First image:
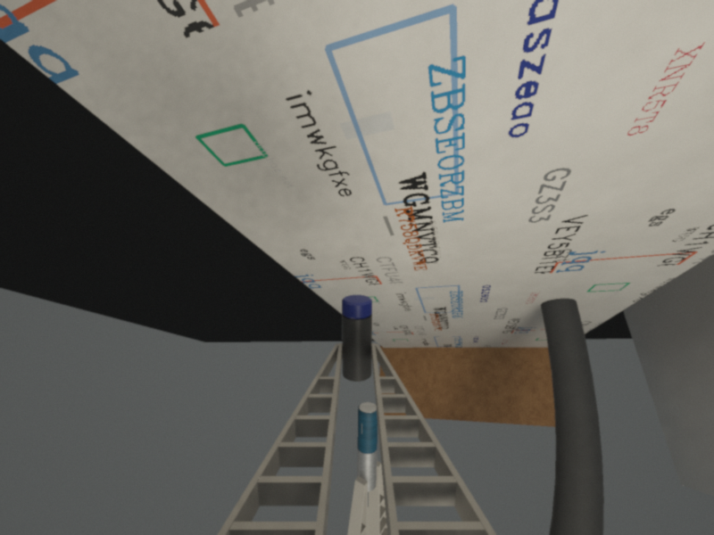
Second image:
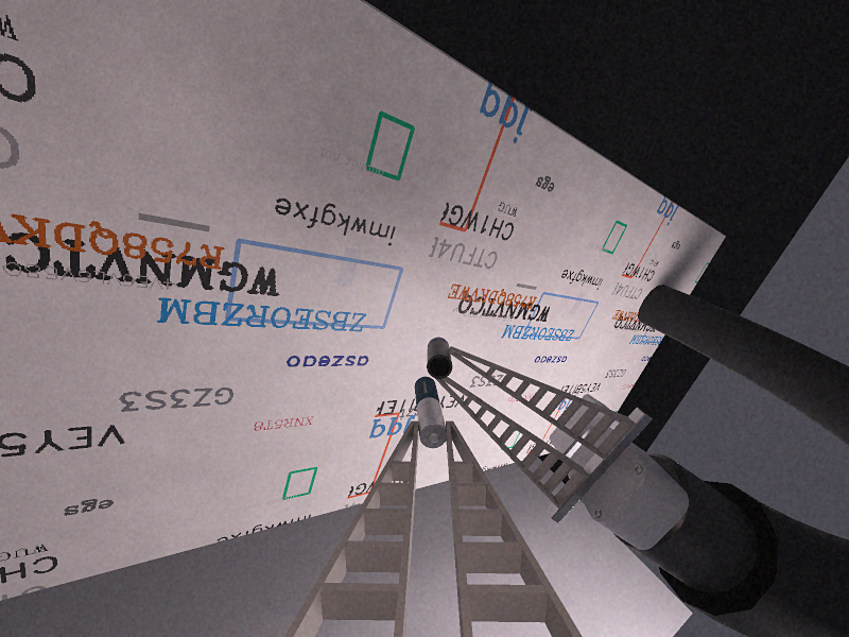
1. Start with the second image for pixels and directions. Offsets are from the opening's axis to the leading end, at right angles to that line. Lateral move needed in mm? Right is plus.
7.7 mm

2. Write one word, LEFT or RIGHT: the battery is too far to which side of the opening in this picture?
LEFT

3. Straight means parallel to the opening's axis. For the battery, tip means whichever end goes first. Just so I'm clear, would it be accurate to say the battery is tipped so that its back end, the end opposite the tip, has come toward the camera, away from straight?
No

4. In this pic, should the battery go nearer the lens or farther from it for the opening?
Nearer

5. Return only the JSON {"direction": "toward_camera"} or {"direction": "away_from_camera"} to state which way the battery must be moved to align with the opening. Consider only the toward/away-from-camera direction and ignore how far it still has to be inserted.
{"direction": "toward_camera"}

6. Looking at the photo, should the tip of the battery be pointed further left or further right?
It should be pointed further right.

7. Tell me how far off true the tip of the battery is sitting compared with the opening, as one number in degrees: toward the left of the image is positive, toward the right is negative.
5°
